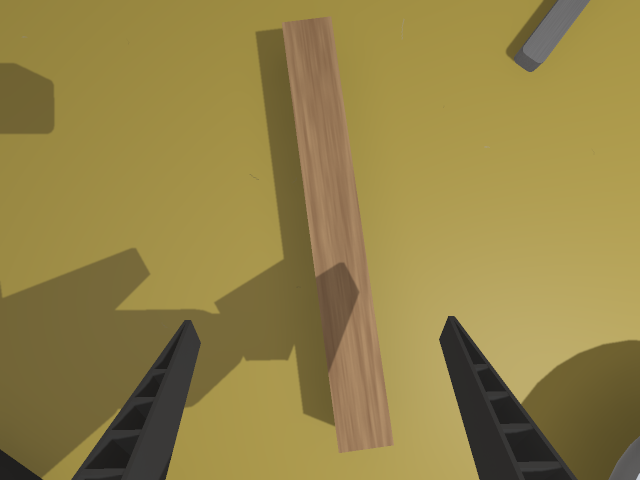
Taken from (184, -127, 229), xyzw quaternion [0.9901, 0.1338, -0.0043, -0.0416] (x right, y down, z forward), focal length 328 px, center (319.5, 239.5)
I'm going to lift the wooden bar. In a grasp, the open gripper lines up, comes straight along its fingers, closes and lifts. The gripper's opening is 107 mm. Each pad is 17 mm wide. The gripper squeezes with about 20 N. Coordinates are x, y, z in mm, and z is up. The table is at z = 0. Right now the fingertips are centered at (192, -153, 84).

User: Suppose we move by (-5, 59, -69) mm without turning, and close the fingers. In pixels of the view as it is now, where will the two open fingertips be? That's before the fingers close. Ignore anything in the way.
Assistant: (254, 220) and (417, 218)

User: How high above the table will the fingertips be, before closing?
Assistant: 14 mm

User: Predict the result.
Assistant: It's held firmly, and lifts cleanly.
